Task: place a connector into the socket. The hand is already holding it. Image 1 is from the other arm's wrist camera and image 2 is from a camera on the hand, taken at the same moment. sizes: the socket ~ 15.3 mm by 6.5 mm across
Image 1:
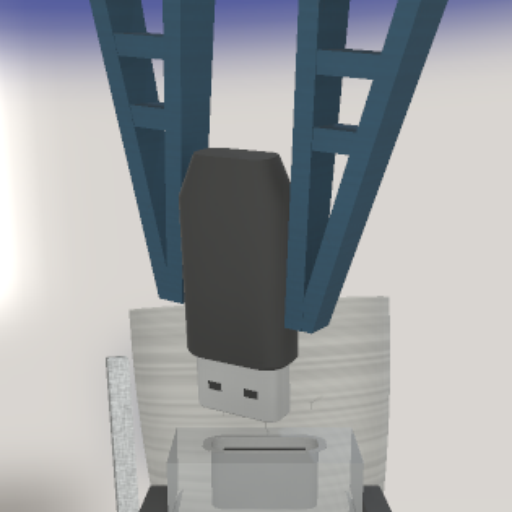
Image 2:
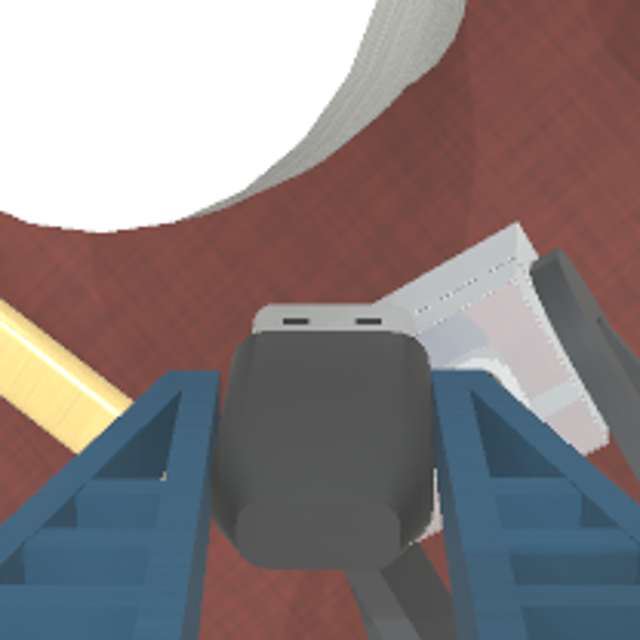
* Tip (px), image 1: [243, 408]
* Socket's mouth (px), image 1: [264, 443]
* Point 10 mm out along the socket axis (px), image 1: [264, 375]
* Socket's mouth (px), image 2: [435, 429]
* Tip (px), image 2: [333, 333]
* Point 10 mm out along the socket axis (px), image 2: [430, 462]
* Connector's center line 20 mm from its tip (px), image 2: [326, 428]
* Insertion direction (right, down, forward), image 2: [0.16, -0.34, 0.92]
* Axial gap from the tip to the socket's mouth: 1.9 mm
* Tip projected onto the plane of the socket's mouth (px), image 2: [335, 328]
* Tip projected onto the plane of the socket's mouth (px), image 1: [243, 419]
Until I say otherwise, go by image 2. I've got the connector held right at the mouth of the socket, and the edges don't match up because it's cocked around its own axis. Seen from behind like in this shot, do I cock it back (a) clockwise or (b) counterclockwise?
b
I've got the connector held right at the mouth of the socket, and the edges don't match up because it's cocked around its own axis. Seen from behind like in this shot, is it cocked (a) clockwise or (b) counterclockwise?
a
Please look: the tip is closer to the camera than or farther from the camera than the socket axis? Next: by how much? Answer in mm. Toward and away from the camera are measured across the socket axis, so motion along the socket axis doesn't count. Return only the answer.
6.9 mm closer
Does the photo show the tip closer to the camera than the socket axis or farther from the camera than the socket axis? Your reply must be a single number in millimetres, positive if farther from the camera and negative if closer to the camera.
-6.9
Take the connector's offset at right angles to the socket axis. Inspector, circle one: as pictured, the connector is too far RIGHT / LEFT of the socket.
Left
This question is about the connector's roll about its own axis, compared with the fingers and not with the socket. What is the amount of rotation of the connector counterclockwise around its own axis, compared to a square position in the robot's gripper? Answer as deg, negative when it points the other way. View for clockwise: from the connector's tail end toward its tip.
0.0
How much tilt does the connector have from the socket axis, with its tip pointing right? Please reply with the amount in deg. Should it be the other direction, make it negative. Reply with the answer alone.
-6.2
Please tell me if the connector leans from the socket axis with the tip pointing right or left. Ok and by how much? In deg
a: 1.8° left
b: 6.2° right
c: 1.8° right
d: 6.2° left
d
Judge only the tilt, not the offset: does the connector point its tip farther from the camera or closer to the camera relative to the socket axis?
Closer
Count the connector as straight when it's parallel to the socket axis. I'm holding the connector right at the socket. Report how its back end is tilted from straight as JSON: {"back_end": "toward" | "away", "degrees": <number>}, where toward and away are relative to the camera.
{"back_end": "away", "degrees": 7.8}
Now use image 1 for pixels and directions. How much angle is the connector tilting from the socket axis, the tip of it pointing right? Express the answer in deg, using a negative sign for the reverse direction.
1.3
